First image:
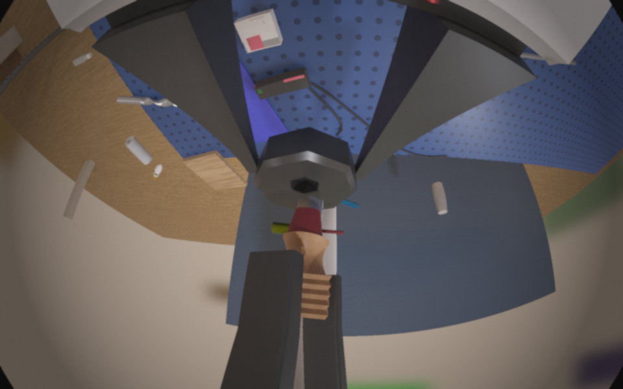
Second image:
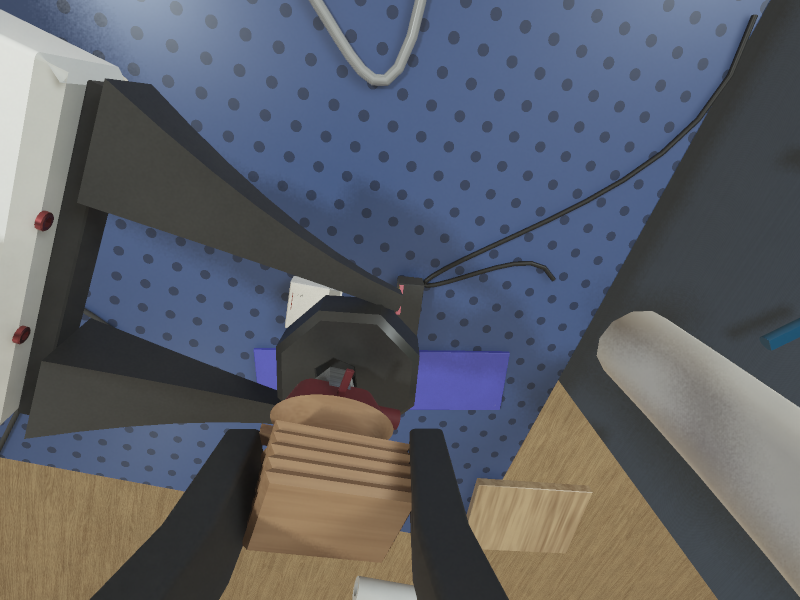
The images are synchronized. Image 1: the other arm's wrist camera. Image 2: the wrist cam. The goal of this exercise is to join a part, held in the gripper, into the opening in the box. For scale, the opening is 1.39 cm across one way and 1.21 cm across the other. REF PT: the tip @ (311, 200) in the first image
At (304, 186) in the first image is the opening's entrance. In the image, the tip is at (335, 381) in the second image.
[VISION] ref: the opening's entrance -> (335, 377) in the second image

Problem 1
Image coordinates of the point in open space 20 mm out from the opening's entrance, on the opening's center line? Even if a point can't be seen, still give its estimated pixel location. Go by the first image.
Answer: (301, 228)
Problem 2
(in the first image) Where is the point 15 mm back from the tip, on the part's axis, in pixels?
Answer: (307, 234)
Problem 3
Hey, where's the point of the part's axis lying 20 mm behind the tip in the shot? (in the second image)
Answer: (333, 431)
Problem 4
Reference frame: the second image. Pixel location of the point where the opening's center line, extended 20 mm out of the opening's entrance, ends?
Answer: (326, 416)
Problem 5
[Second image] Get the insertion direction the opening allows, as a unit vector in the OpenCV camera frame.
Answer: [-0.01, -0.36, 0.93]
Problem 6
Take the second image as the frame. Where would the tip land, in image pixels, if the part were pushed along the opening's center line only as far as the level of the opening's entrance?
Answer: (338, 368)
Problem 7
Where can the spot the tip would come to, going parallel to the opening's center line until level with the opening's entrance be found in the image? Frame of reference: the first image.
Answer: (311, 186)
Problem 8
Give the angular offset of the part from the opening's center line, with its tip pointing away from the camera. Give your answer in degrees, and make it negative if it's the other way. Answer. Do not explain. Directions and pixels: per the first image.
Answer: -8.7
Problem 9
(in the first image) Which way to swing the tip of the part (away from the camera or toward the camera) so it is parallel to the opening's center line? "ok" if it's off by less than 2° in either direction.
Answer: Away
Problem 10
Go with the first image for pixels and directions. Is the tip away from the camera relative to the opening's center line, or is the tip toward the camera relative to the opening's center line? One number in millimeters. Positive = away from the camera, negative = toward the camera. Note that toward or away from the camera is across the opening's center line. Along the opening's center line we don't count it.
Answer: -0.6
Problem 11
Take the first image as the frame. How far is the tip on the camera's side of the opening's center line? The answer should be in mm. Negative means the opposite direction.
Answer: 0.6
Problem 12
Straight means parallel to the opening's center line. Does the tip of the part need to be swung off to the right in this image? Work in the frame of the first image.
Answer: No.
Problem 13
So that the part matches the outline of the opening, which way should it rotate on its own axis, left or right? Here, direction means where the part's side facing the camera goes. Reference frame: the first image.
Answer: Right
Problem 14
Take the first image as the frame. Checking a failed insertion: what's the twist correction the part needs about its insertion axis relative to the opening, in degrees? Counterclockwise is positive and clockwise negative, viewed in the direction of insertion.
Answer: -6.7°
